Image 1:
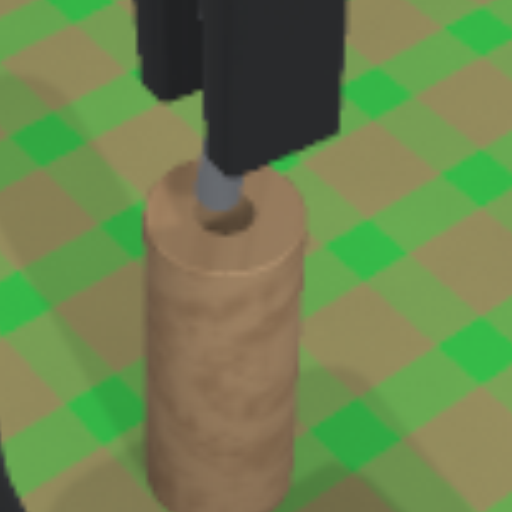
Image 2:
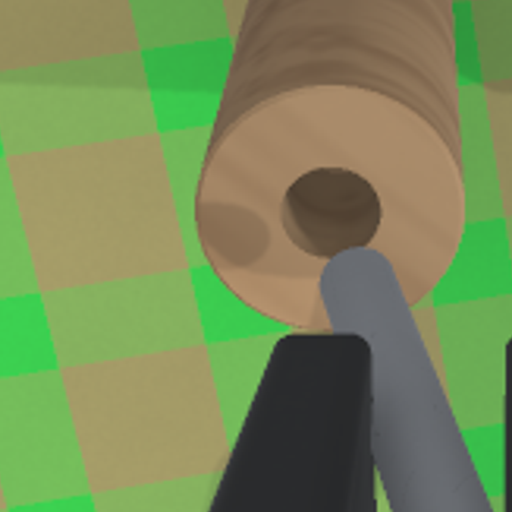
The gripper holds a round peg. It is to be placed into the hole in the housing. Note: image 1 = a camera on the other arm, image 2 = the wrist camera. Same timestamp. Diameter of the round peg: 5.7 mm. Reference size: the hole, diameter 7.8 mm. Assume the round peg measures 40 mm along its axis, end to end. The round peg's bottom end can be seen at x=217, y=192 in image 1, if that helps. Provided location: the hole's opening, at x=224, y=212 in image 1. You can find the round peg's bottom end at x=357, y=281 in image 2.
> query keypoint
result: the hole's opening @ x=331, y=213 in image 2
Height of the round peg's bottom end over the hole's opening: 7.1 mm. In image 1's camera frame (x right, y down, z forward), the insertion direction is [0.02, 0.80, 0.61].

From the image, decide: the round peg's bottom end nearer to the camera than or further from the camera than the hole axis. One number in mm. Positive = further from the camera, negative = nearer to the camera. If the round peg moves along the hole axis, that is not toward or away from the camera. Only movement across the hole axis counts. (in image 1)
-3.2
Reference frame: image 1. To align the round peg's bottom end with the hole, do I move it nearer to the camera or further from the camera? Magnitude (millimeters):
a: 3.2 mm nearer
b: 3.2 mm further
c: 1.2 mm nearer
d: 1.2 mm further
b
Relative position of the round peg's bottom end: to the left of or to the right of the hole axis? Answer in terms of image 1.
left
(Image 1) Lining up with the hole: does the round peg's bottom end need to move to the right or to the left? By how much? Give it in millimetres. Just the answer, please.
1.0 mm right
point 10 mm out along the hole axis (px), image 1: x=226, y=157
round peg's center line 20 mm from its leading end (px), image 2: x=405, y=412
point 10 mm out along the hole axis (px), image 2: x=325, y=268
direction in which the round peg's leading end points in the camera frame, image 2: [-0.31, -0.31, 0.90]
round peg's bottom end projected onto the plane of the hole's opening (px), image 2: x=359, y=241
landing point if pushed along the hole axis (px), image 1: x=216, y=230
